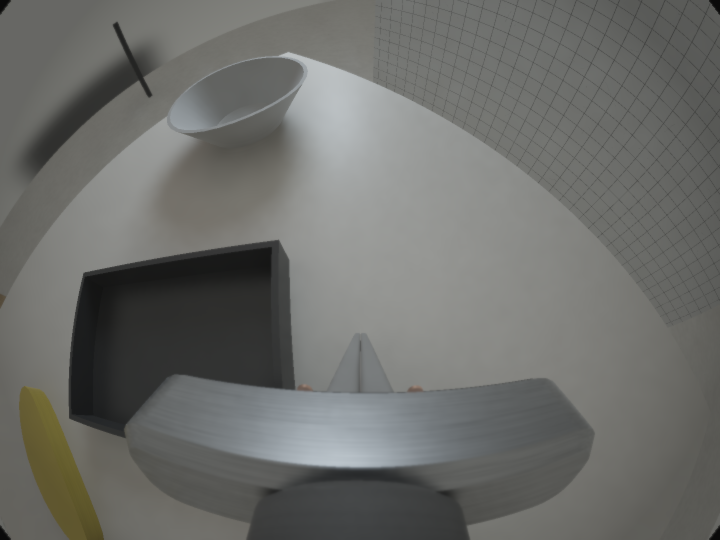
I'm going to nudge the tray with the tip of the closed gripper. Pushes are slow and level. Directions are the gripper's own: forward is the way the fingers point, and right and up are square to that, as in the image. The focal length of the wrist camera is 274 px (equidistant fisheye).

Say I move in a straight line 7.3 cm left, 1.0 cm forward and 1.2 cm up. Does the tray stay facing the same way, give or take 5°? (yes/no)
no
